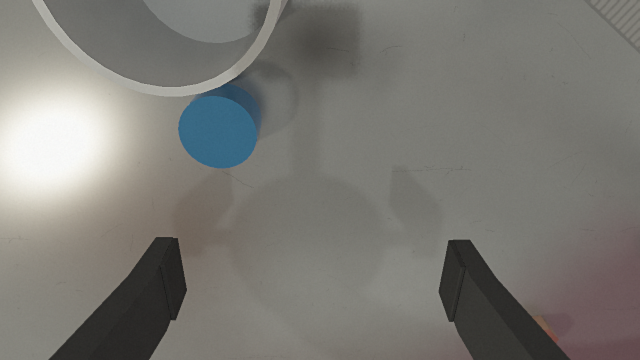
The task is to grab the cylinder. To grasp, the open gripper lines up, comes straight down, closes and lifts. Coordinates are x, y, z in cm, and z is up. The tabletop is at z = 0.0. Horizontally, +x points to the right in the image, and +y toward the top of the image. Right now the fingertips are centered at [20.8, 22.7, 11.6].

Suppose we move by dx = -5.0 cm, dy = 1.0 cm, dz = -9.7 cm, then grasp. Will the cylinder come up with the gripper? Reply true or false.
true
